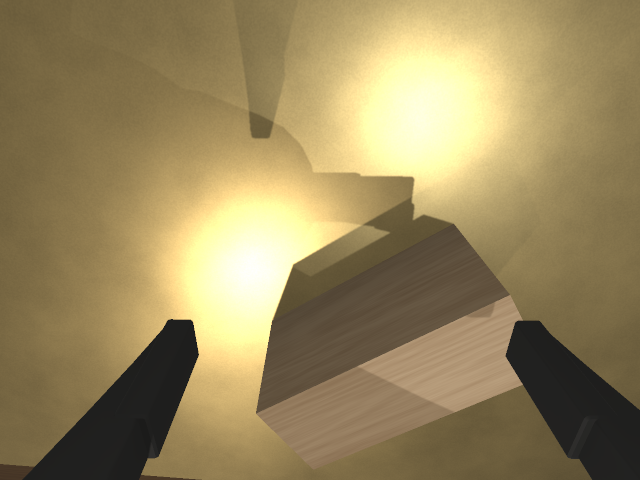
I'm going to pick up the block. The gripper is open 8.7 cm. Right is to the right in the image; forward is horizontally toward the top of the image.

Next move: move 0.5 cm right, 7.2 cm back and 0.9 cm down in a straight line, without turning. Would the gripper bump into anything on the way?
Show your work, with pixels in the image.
Path of the gripper's tip: (353, 338) to (356, 468)
Height above the table: 7.2 cm to 6.3 cm
Nothing is in the way.
Answer: No.
